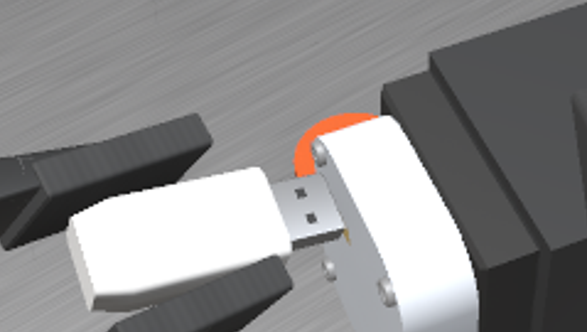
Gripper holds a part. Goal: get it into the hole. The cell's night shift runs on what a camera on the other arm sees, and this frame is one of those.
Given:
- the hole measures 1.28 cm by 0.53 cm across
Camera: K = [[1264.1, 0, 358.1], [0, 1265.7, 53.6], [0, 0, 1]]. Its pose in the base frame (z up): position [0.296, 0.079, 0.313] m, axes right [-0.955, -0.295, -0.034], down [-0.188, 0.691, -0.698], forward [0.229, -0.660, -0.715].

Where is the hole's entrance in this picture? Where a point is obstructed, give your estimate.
(336, 212)
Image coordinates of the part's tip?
(331, 205)
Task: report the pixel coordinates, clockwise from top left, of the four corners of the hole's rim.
(323, 179), (348, 230), (349, 247), (325, 196)
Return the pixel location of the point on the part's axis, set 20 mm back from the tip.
(229, 228)
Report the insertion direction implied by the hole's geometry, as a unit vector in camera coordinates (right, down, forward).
[0.93, -0.29, 0.24]
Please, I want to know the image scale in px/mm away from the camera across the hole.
1.0
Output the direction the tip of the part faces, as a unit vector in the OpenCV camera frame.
[0.88, -0.16, 0.44]
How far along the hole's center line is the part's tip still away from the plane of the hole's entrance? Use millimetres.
1 mm
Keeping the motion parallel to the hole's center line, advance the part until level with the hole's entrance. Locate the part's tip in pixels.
(336, 203)
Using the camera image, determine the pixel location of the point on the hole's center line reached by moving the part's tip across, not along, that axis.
(331, 214)
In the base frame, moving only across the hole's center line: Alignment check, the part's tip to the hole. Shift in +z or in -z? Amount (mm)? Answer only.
3 mm -z
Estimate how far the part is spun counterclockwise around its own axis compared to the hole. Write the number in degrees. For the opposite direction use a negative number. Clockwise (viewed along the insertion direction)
-13.6
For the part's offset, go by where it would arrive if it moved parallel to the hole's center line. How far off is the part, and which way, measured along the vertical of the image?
2 mm toward the top
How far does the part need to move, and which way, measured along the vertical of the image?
2 mm toward the bottom
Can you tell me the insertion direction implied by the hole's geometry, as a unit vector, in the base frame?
[-0.78, -0.63, 0.00]
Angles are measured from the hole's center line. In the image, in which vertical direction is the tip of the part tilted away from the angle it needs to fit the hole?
Down
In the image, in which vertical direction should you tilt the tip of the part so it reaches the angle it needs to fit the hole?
Up
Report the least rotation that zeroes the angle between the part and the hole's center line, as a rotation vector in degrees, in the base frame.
[-9, 11, -4]
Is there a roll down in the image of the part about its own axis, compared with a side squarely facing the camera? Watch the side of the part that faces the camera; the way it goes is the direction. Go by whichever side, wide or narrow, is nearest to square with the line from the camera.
No
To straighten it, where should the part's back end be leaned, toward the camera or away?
It should be leaned away from the camera.
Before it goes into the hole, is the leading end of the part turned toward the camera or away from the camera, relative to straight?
away
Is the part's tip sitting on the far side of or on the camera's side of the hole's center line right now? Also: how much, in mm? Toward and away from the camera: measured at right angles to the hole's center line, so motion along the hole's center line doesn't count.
Hard to tell from this view: probably between 5 mm to the camera's side and 6 mm to the far side. I'd look again from closer, or from another side.
